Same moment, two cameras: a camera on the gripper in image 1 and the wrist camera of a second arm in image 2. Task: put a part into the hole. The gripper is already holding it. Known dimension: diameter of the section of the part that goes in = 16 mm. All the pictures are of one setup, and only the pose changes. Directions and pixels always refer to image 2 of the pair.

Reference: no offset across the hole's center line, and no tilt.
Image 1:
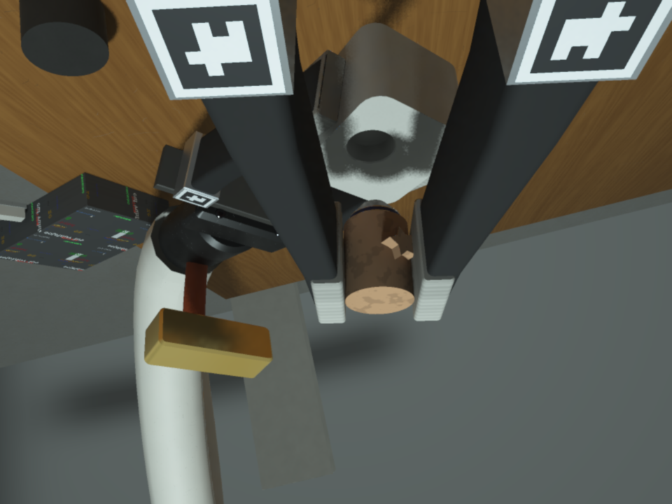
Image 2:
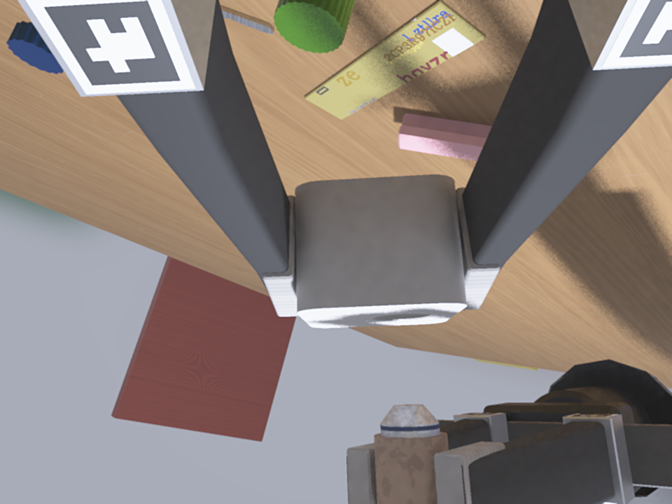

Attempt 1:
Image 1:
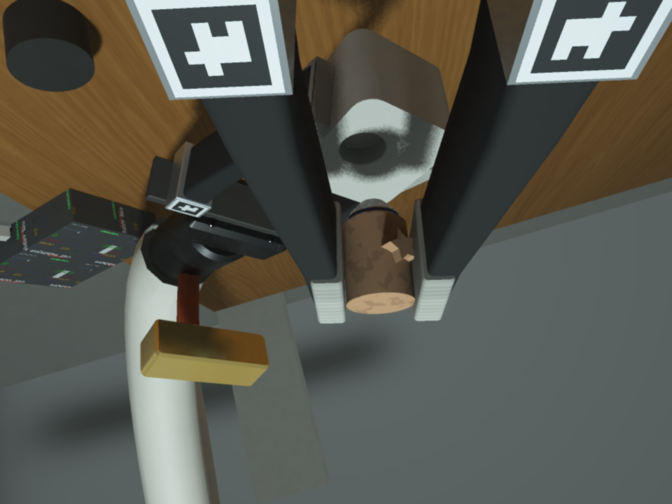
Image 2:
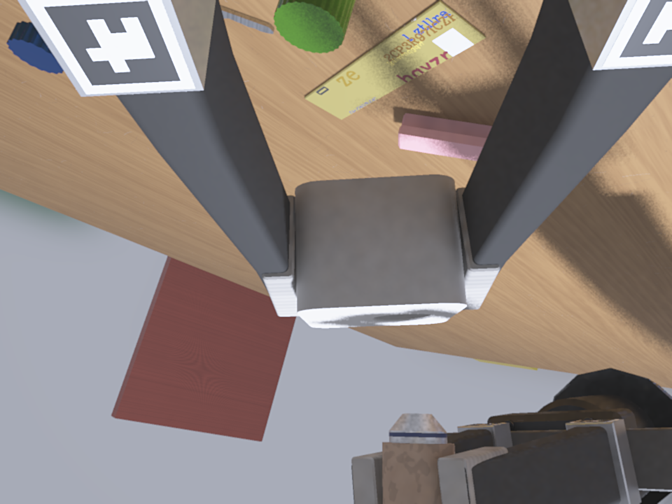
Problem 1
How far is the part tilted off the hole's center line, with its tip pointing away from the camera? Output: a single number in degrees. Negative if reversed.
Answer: 5.6

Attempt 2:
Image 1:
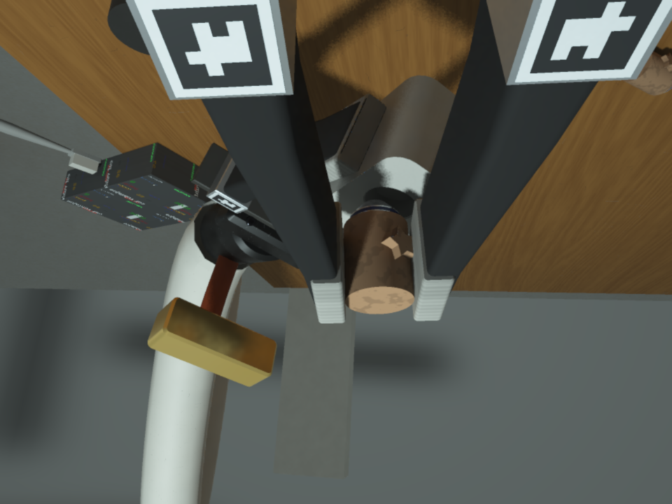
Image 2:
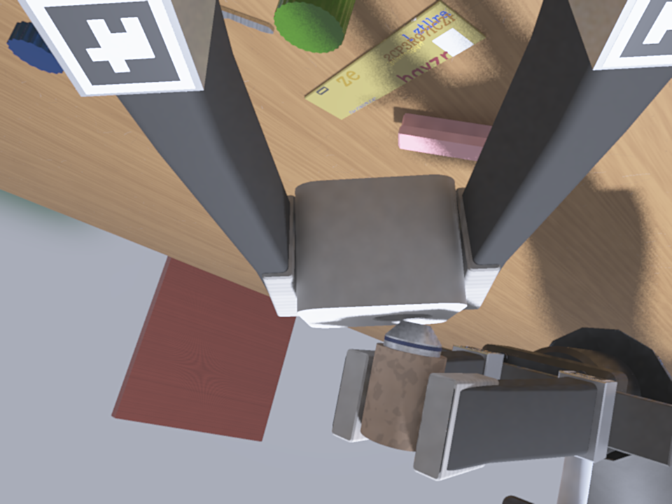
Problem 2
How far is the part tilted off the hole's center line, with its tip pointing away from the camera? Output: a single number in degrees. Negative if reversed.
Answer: -7.8
